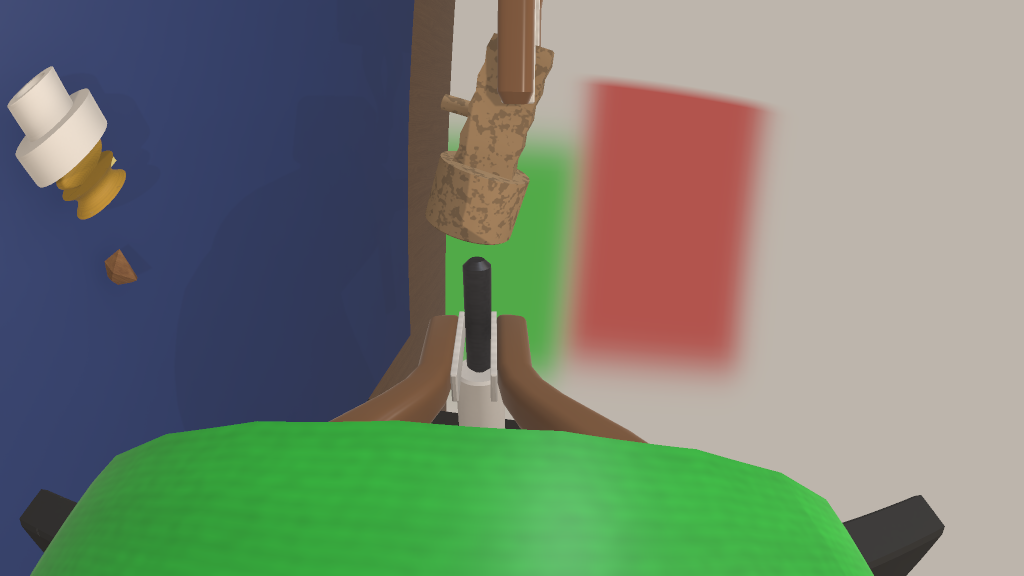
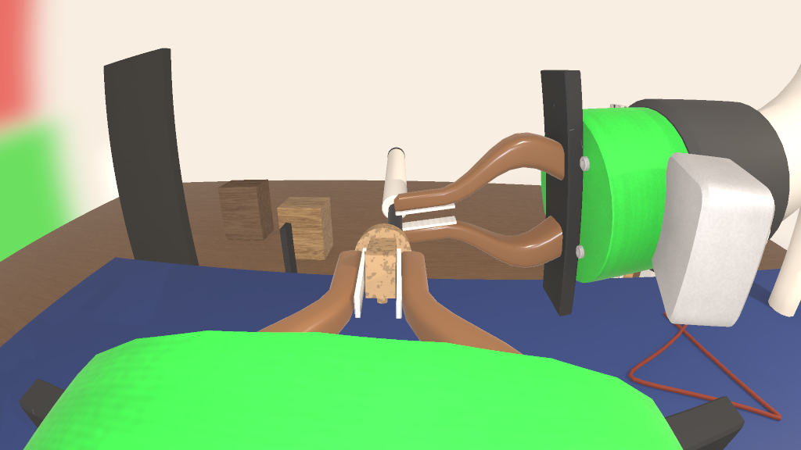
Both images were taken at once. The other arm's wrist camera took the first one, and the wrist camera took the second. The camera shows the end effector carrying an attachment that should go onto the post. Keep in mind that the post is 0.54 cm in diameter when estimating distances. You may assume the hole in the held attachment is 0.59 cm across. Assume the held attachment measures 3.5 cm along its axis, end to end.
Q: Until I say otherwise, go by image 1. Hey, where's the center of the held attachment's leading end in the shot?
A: (467, 224)

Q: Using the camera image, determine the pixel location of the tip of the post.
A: (476, 259)

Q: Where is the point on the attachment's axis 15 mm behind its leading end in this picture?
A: (490, 150)

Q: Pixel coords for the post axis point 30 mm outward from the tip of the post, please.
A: (474, 96)

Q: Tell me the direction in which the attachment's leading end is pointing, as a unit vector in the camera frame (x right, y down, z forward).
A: [-0.30, 0.84, 0.45]

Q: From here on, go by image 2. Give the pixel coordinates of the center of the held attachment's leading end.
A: (384, 249)

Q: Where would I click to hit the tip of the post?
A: (394, 235)

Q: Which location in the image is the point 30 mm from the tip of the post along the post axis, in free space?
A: (393, 284)

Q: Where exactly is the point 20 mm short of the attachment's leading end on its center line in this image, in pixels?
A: (382, 262)

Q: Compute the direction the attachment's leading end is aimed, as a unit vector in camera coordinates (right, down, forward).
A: [-0.02, -0.11, 0.99]

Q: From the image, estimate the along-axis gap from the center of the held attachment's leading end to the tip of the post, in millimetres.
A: 5.7

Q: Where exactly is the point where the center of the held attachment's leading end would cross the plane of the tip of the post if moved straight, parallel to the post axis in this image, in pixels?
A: (384, 241)

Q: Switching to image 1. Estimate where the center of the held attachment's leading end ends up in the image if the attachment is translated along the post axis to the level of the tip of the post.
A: (468, 252)

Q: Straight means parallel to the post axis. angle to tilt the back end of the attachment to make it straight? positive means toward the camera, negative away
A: -4°

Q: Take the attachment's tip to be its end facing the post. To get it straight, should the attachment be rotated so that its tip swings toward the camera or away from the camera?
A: Toward the camera

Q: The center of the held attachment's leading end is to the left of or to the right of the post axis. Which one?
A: left

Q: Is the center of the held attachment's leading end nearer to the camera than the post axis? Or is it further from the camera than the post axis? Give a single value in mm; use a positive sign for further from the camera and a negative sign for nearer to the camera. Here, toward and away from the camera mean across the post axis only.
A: +3.8

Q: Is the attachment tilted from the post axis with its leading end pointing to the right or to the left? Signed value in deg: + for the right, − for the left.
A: -17

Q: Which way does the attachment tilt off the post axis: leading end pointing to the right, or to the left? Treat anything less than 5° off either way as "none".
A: left
